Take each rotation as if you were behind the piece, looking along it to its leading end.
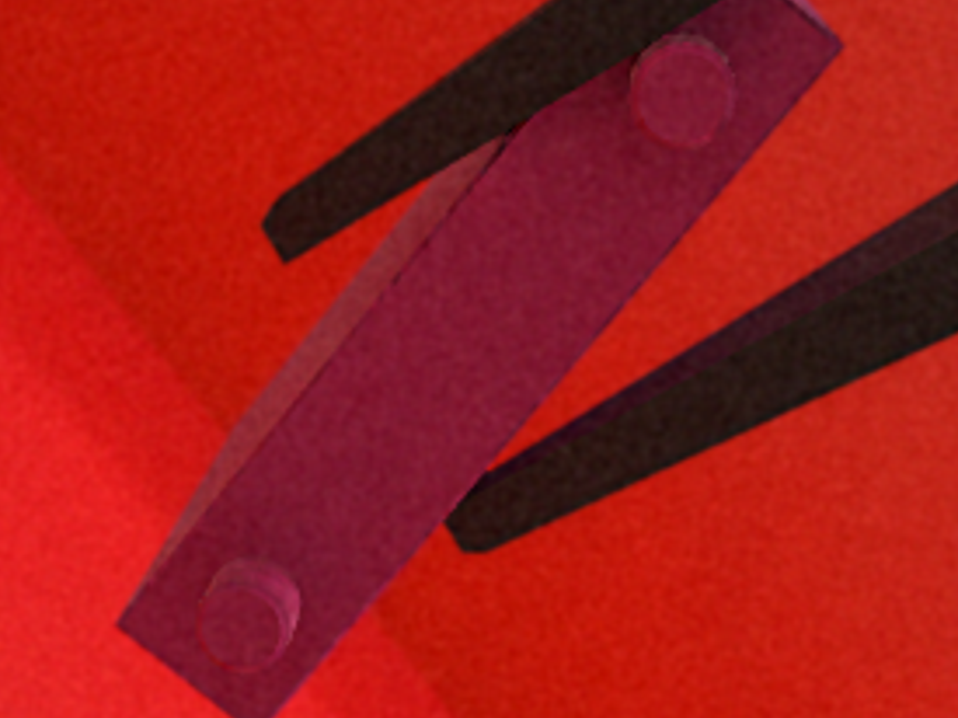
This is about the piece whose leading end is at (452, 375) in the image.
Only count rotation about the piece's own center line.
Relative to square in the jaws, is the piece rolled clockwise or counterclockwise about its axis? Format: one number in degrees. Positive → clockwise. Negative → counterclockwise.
19
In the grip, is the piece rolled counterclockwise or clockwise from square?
clockwise
